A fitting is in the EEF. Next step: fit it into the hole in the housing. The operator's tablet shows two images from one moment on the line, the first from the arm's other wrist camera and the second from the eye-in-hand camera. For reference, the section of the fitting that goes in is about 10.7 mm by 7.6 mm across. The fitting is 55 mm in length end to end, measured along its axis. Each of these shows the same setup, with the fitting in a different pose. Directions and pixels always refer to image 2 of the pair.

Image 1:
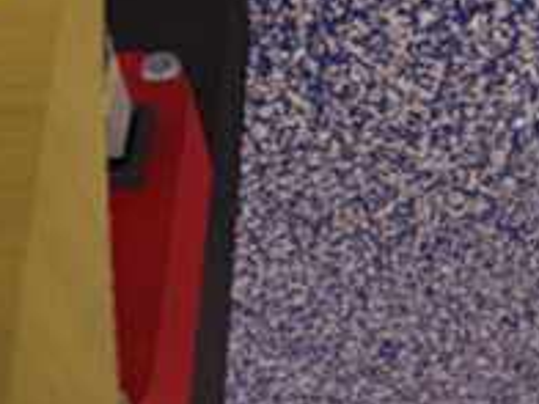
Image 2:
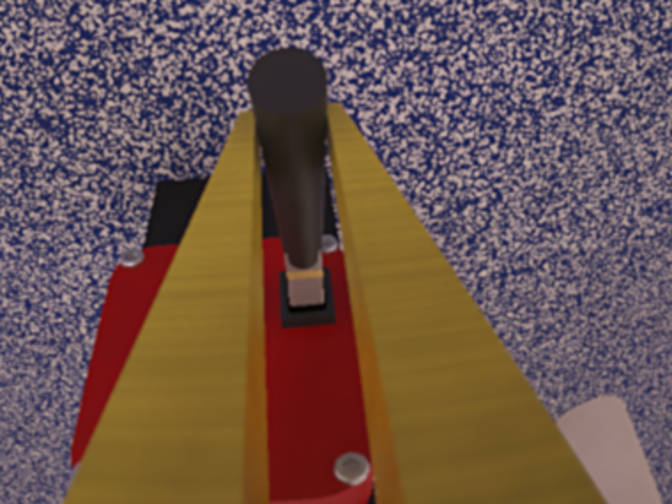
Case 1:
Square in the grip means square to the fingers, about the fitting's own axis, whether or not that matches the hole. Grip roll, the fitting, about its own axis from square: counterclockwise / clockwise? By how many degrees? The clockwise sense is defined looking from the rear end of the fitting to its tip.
0°
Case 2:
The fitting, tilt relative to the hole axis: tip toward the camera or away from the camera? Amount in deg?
0°
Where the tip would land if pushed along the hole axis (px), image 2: [306, 292]

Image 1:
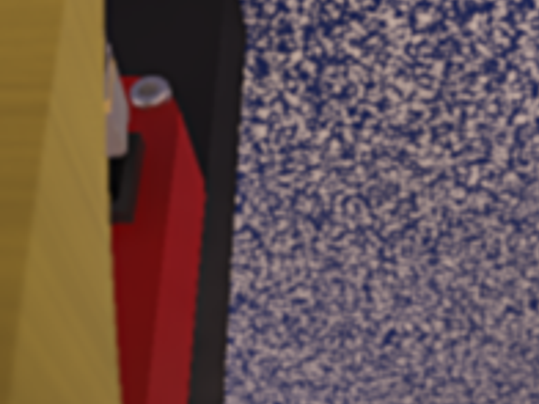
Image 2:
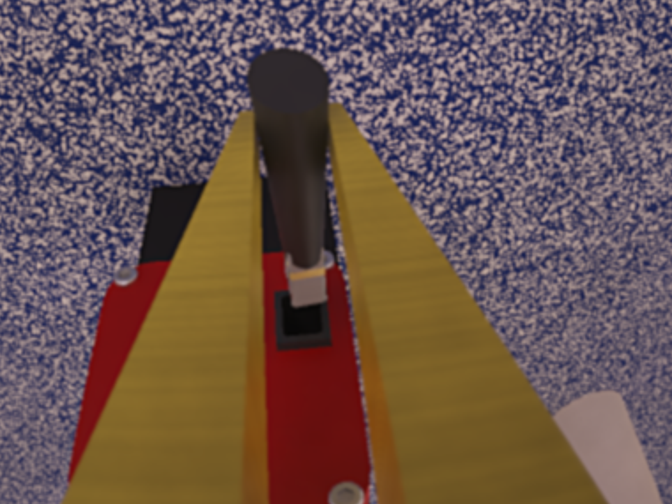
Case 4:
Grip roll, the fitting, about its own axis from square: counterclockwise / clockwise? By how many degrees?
Counterclockwise, 7°
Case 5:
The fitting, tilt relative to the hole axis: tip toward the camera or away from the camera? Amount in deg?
Toward, 2°
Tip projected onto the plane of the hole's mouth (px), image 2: [306, 296]

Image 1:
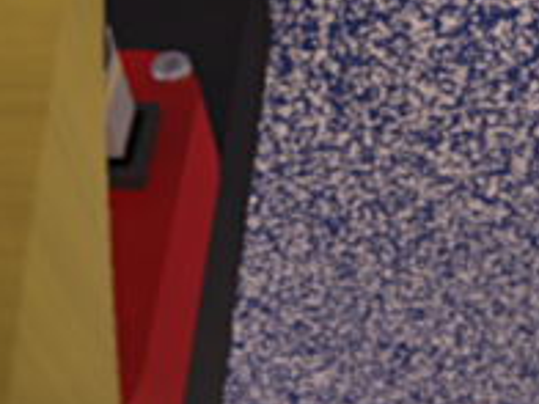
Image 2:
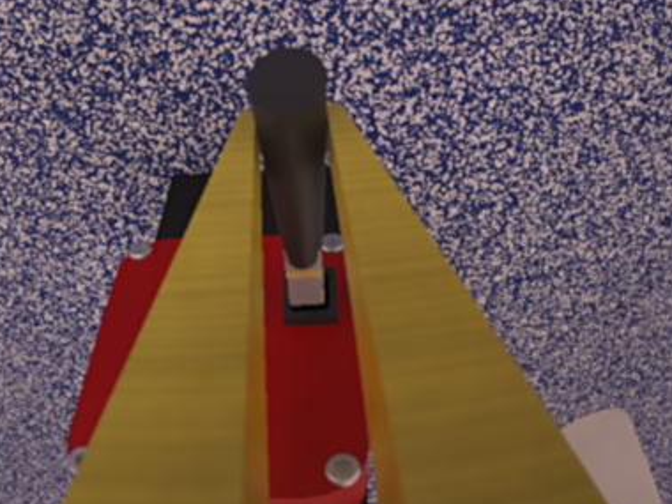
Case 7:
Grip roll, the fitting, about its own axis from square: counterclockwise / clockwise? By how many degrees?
Clockwise, 3°
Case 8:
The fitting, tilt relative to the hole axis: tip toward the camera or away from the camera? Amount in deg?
0°
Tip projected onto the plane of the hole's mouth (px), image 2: [307, 291]

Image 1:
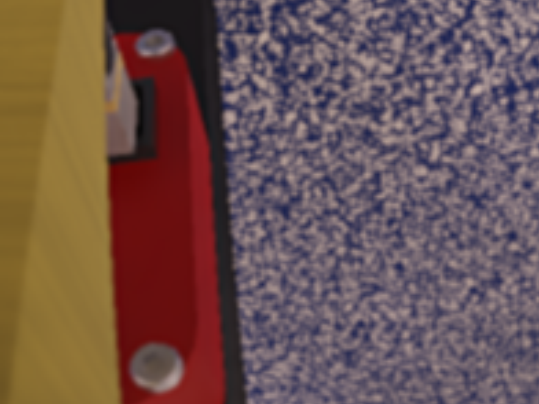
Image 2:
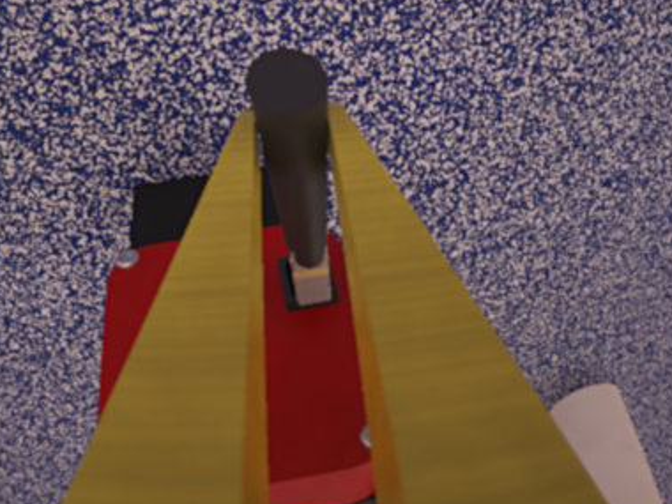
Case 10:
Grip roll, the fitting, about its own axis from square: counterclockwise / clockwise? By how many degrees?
Counterclockwise, 5°
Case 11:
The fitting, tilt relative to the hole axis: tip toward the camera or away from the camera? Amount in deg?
0°
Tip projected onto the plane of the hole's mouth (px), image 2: [311, 291]

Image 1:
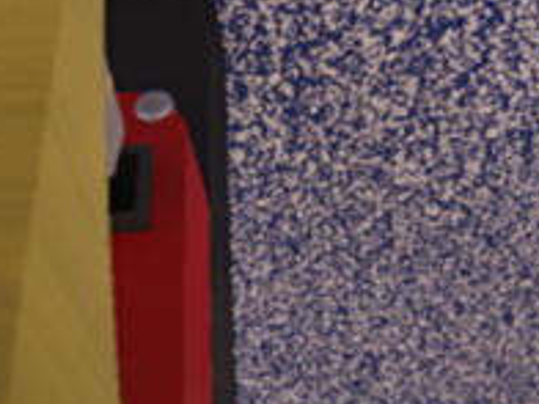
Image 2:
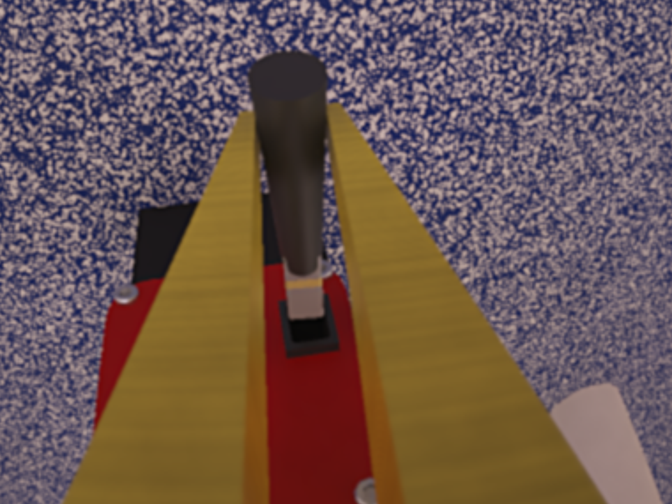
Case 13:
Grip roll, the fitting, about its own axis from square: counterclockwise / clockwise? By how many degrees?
0°
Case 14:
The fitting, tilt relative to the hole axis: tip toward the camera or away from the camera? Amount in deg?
Toward, 6°
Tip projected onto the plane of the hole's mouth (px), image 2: [306, 322]
